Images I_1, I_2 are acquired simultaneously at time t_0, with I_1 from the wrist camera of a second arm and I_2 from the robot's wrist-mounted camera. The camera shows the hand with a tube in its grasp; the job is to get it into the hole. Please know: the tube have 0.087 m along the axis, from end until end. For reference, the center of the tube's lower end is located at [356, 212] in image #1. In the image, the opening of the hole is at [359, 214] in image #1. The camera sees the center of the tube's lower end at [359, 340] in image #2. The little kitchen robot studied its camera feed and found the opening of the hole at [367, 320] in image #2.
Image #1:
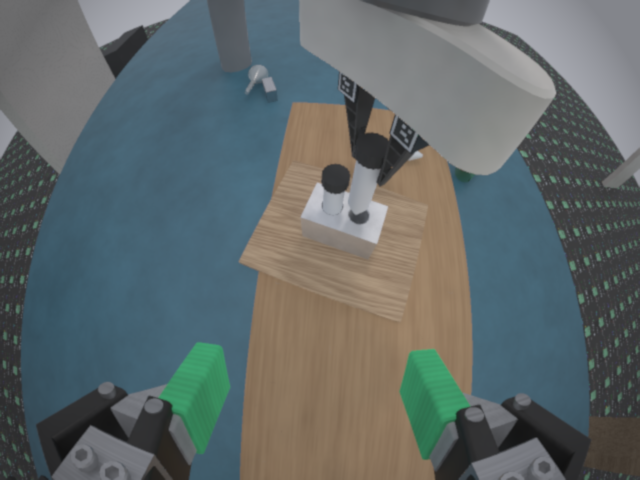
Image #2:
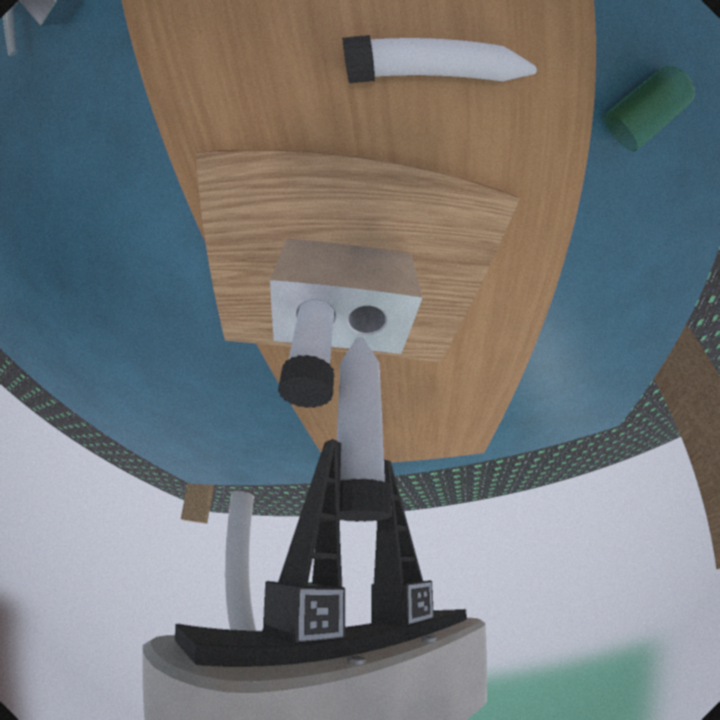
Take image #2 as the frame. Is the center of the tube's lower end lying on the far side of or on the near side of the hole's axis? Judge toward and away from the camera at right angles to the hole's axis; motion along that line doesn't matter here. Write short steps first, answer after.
Image #2: tip at [359, 340], hole at [367, 320]
Image #1: tip at [356, 212], hole at [359, 214]
Let g be the gap along the axis, d the offset away from image #2's camera, and s the offset to the right in image #2
s ≈ -3.9 mm
In image #2 it looks 9.7 mm out along the axis: 0.68 g + 0.73 d + 0.01 s = 9.7
In image #1 it looks 1.3 mm out along the axis: 0.51 g - 0.85 d + 0.12 s = 1.3
Solving: g = 10.1 mm, d = 4.0 mm
So: far side

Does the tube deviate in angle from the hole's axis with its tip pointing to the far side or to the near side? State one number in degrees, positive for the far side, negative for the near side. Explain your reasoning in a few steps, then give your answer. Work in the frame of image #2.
If it were straight, the tube would be seen about 47° from end-on
It's seen about 47° from end-on
Its tail end leans 47 - 47 = 0°
So: 0

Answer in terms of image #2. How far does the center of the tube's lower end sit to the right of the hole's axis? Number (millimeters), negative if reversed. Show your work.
Tip at [359, 340], hole at [367, 320]
Gap along the axis ≈ 10.1 mm
Pushed straight in, it lands at [359, 326]
Its miss has a component of 7.3 px left
Scale that way ≈ 1.89 px/mm
Offset = 7.3 / 1.89 = 3.9 mm
So: -3.9
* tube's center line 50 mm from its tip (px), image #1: [365, 179]
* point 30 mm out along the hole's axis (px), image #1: [364, 197]
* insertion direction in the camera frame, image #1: [-0.02, 0.40, 0.92]
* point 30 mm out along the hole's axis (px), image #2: [368, 365]
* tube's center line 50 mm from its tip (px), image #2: [359, 427]
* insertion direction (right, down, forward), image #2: [0.00, -0.77, 0.64]
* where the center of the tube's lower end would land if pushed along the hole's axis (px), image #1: [354, 217]
